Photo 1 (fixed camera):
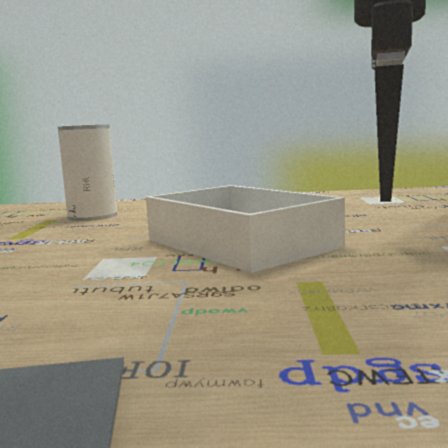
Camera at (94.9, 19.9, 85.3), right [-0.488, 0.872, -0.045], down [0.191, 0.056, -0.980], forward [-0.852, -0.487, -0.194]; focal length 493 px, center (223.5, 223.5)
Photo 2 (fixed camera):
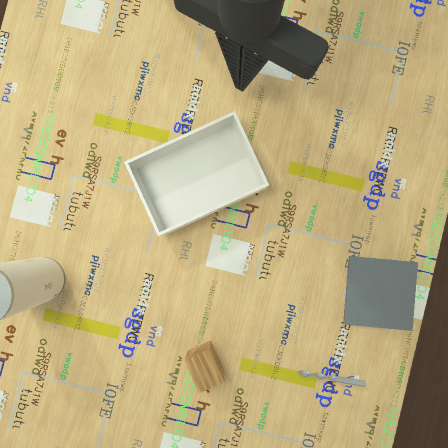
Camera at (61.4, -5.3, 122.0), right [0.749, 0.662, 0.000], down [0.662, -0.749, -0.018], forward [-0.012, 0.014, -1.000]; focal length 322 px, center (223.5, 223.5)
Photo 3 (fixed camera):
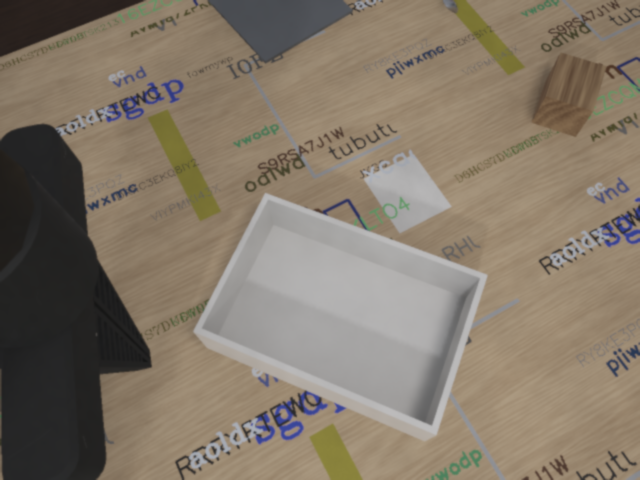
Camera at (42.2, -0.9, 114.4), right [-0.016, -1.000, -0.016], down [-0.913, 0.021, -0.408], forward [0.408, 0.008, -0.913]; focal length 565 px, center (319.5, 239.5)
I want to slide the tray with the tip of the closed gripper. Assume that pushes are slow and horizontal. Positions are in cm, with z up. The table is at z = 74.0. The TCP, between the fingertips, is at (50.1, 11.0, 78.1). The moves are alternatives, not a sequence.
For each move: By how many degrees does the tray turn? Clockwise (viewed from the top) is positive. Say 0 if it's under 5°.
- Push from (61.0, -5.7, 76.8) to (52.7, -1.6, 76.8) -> 0
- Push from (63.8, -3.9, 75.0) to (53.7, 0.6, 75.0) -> -31
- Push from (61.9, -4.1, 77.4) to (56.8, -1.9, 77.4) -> -8
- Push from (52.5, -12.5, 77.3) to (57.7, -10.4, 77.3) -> -19
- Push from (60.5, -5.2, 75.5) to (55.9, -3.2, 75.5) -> 0
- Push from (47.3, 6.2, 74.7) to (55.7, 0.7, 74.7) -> 35
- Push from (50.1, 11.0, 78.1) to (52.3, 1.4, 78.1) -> 16
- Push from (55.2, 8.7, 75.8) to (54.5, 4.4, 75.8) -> 0
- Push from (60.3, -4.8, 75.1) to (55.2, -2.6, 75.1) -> 0
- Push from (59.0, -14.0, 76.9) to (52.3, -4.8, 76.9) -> 30
